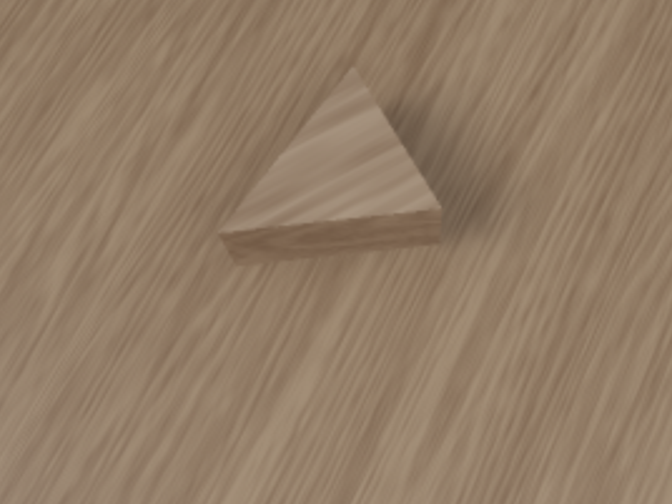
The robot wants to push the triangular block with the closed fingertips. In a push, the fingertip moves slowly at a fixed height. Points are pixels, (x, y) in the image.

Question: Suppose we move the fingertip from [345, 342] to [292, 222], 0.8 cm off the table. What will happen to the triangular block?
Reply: It slides, and turns clockwise by about 25° (seen from above).
